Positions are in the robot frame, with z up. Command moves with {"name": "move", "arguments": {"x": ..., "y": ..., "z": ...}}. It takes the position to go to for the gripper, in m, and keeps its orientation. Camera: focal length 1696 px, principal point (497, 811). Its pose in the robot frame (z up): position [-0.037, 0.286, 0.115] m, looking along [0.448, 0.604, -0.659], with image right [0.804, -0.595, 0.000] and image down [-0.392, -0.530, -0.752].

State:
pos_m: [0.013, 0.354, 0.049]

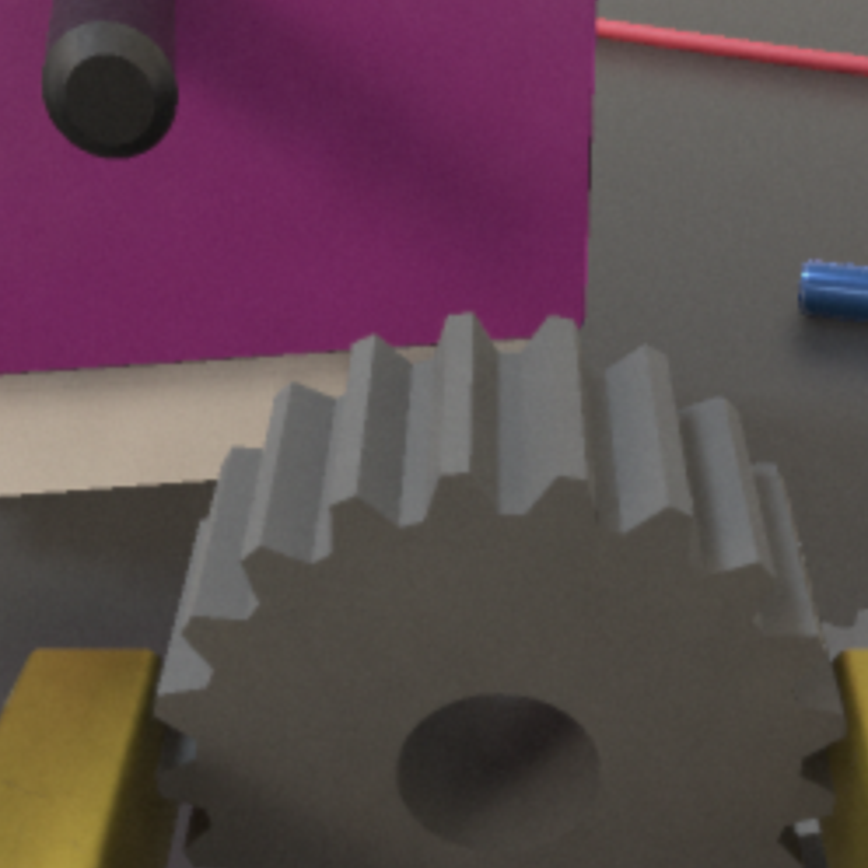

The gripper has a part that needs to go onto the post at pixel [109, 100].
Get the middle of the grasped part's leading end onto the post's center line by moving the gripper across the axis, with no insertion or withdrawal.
{"name": "move", "arguments": {"x": -0.009, "y": 0.366, "z": 0.064}}
